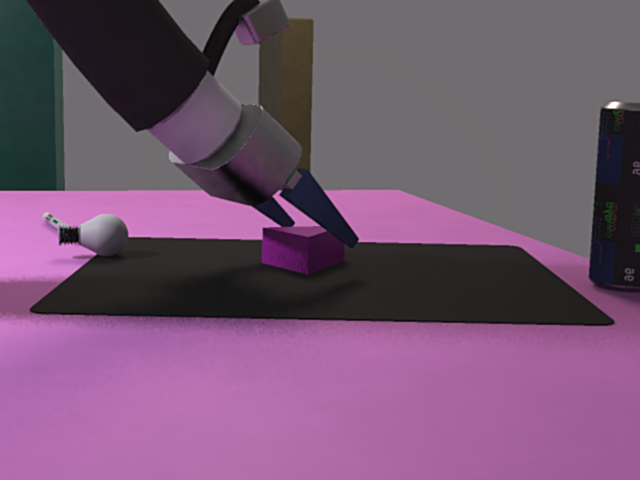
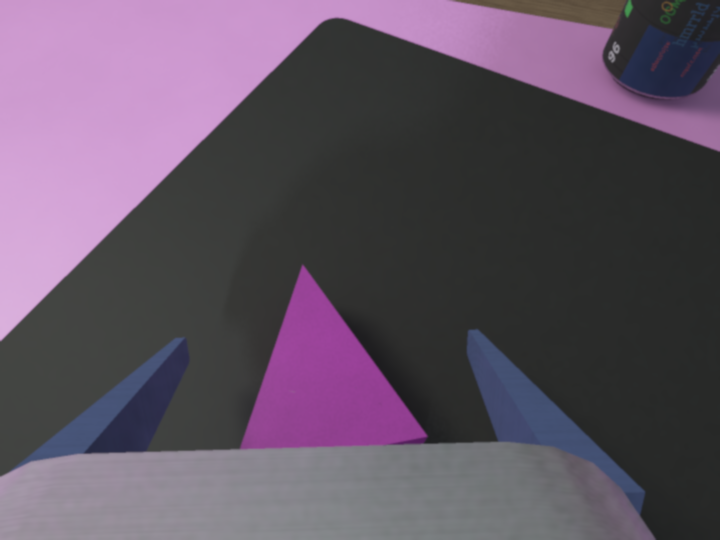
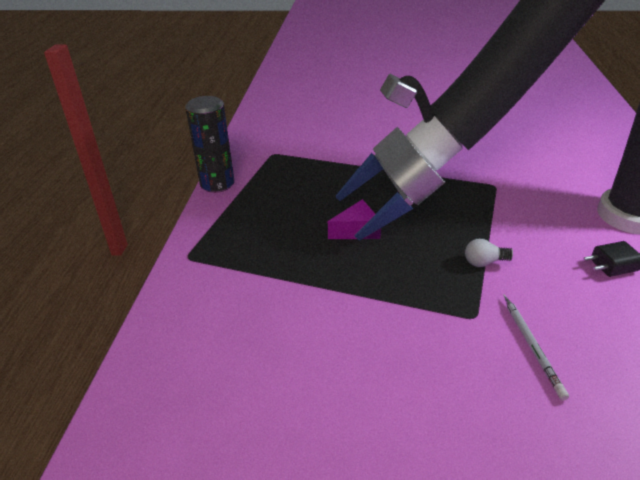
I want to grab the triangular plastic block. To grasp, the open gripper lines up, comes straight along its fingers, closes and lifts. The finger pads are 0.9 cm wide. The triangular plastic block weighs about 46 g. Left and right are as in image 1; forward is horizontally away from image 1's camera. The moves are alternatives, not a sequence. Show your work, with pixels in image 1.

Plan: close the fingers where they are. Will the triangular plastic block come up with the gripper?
Open fingertips: (292, 227) and (354, 243)
Their height above the table: 2.4 cm
Way in: clear.
The fingers overlap it by 1.3 cm from their tips.
They meet a corner or a slope.
That's too steep for friction to hold.
Answer: No.

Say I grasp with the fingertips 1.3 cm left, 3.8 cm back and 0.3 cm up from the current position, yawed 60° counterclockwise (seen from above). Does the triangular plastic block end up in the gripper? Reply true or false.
Open fingertips: (243, 237) and (364, 239)
Their height above the table: 2.7 cm
Way in: clear.
The fingers overlap it by 0.3 cm from their tips.
They meet a corner or a slope.
That's too steep for friction to hold.
Answer: false

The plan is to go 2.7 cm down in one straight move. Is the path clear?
Path of the gripper's tip: (321, 235) to (321, 268)
Height above the table: 2.4 cm to -0.4 cm
After 2.2 cm, a finger hits the table at (288, 255).
Answer: No.
